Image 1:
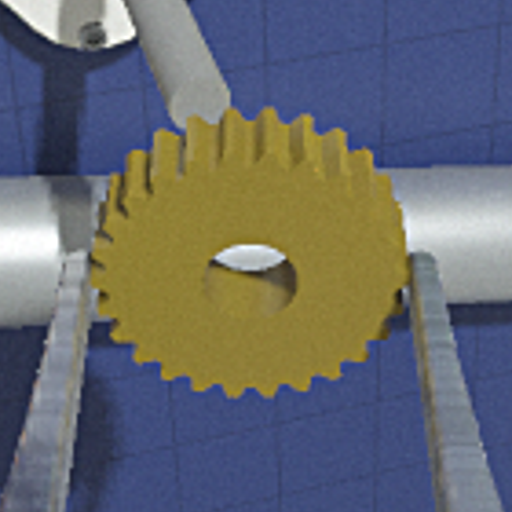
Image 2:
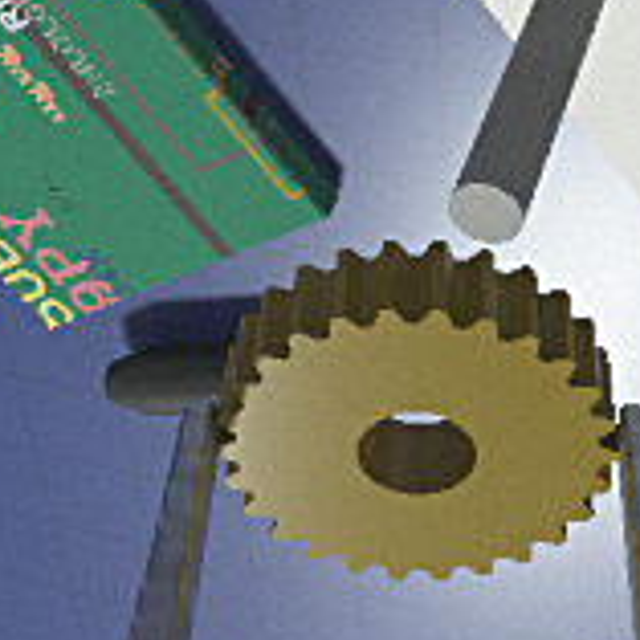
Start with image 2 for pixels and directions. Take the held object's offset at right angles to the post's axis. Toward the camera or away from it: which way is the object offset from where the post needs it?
Toward

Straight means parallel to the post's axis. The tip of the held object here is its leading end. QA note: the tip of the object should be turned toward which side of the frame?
Right

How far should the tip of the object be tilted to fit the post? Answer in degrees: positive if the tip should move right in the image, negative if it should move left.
+14°

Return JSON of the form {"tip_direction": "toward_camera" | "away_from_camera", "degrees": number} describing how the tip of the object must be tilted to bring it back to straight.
{"tip_direction": "toward_camera", "degrees": 5}

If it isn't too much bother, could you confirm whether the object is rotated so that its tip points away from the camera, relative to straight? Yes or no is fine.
Yes
